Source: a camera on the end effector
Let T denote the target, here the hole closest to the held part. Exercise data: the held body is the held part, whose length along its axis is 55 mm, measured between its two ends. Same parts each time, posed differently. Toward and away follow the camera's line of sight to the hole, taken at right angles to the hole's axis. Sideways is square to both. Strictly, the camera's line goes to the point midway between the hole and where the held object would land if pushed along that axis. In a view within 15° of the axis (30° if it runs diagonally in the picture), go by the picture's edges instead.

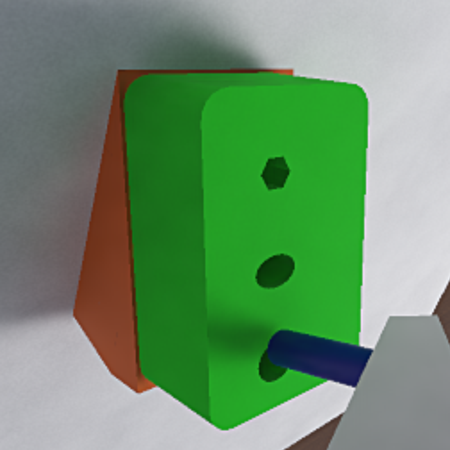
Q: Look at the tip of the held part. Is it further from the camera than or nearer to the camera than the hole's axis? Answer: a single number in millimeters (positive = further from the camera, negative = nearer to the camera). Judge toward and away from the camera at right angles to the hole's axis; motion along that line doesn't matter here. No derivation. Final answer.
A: -3
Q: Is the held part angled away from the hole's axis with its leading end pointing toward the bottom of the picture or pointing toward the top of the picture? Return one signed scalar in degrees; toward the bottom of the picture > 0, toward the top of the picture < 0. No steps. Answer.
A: +8

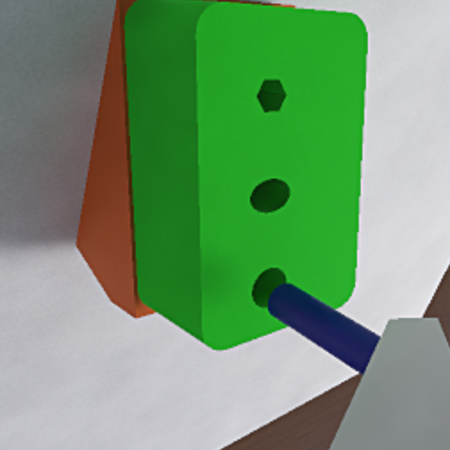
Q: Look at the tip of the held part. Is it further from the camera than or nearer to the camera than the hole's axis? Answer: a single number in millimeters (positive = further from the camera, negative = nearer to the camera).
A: -1
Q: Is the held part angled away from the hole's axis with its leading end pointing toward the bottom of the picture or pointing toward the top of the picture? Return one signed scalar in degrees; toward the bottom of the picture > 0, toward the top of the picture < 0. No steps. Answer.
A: -3

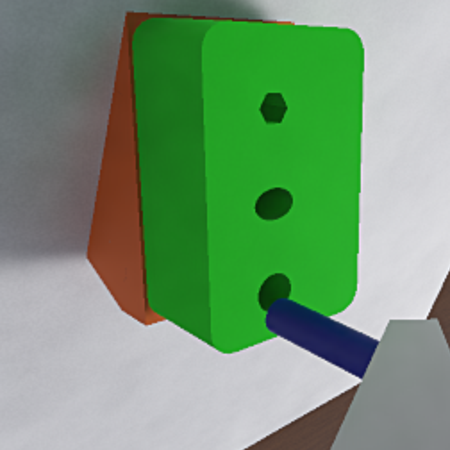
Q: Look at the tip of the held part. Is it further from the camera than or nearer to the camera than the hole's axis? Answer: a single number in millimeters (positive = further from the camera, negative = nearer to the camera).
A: -5
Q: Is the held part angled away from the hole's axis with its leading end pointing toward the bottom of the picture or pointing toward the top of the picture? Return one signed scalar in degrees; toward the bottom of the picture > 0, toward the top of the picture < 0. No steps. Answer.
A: 0

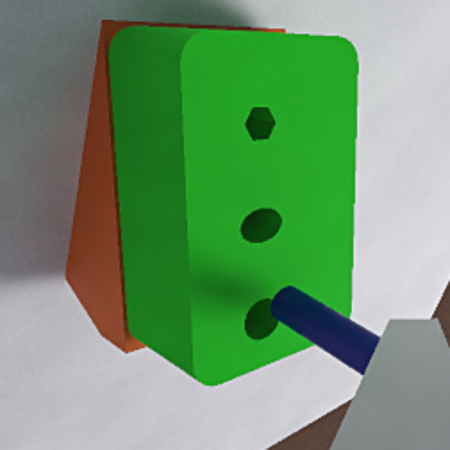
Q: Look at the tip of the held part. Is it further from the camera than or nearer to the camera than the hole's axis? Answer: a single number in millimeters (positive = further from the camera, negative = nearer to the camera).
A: 0
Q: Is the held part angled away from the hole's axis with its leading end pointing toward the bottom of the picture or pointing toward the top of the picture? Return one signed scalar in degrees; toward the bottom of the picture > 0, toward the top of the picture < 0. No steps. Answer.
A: -4

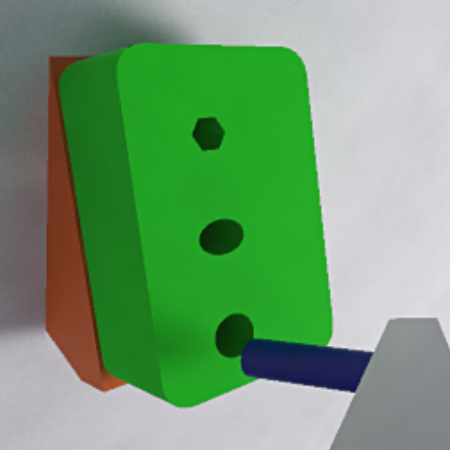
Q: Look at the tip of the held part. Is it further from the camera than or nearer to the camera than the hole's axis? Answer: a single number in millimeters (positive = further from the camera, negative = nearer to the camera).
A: +2
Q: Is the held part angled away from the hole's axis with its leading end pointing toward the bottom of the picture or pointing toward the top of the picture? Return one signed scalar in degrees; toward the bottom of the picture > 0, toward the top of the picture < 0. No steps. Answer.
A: +8

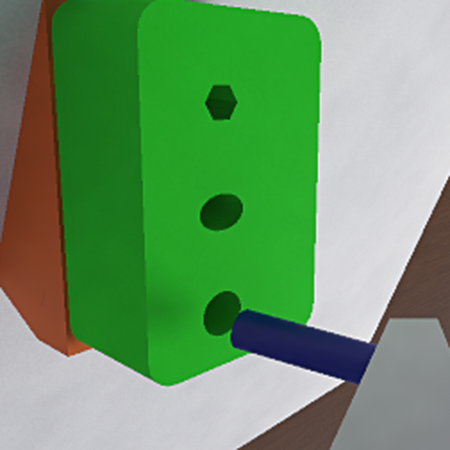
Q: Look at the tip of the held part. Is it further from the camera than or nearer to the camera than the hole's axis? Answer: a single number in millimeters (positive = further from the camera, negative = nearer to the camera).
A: 0
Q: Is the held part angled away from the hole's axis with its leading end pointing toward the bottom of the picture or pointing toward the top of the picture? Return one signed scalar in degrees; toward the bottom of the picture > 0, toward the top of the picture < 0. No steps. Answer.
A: +6

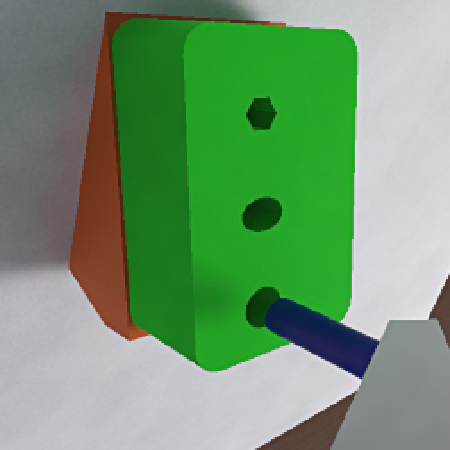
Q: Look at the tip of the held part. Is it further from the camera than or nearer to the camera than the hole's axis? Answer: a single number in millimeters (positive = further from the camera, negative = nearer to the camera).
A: 0
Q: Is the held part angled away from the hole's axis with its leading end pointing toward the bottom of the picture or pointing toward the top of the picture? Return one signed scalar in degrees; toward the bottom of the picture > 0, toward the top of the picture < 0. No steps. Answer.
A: 0
